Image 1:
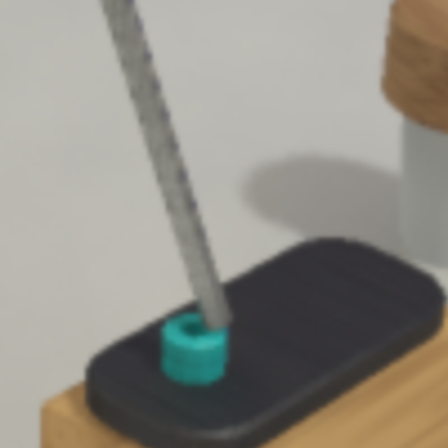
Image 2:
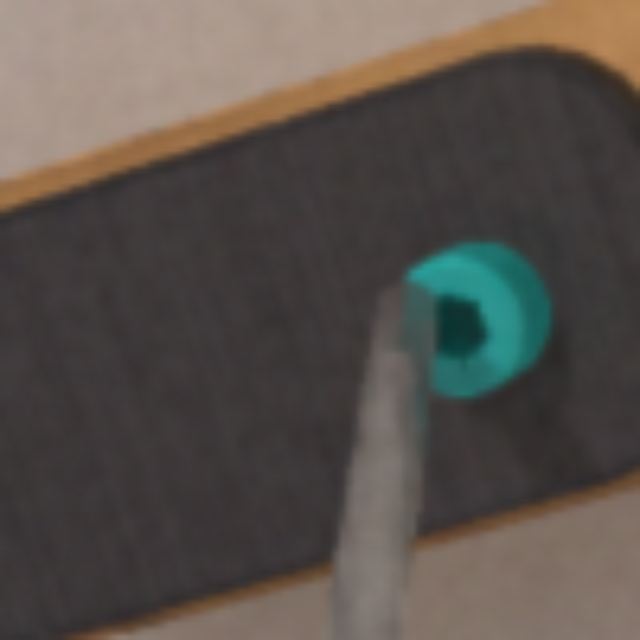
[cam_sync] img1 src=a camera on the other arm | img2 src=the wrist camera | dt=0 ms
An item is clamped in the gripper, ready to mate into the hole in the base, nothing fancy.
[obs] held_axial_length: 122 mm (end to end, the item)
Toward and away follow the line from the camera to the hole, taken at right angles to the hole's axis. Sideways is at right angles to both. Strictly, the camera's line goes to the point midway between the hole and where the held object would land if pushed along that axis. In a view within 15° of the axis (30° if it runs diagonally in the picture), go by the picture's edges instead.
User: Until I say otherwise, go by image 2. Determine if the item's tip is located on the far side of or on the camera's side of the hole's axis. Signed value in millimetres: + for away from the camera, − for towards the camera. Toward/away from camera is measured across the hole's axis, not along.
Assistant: 1.3
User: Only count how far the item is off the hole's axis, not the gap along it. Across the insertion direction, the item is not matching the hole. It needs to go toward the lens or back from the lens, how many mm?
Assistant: Toward the lens, 1.3 mm.
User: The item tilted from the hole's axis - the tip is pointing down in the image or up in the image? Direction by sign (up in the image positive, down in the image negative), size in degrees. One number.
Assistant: 16.0
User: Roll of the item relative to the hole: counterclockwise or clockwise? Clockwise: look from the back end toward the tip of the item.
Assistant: Clockwise
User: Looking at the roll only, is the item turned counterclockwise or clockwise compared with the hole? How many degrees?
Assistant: Clockwise, 21.3°
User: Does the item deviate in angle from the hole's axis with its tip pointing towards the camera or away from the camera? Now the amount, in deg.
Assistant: Away, 9.2°
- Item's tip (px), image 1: (217, 323)
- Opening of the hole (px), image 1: (195, 328)
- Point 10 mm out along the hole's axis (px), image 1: (201, 242)
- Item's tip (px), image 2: (408, 307)
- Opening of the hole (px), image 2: (454, 328)
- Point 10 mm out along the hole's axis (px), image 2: (384, 368)
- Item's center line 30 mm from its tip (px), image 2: (374, 557)
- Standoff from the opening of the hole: 0.6 mm
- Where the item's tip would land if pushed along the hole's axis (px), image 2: (412, 305)
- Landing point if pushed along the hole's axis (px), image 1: (217, 328)
